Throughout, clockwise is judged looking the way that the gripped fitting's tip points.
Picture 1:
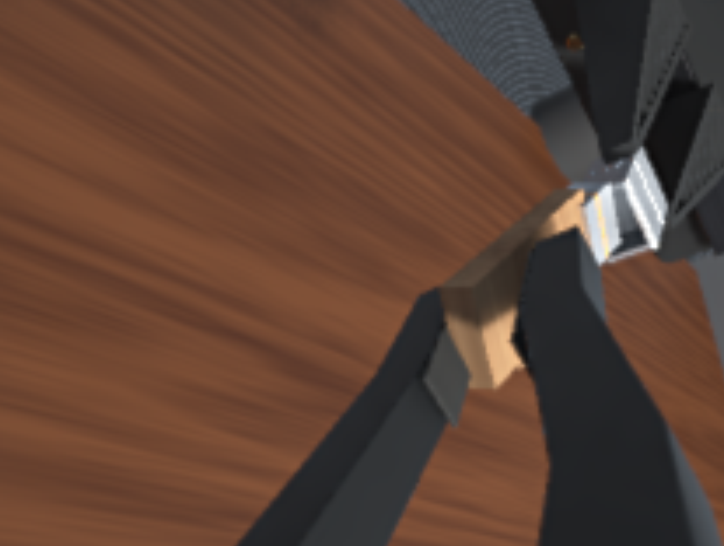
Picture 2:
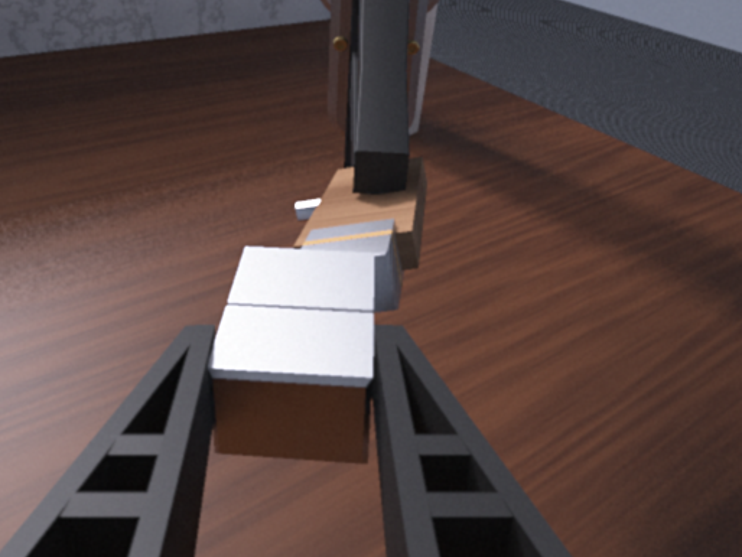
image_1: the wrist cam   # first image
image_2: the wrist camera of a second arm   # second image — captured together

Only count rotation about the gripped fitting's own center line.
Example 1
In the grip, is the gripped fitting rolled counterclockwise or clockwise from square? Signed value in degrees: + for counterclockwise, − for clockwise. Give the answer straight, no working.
-16.7

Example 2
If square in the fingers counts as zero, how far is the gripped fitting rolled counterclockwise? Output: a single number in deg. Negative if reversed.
-16.7

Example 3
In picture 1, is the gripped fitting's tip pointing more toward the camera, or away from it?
Away
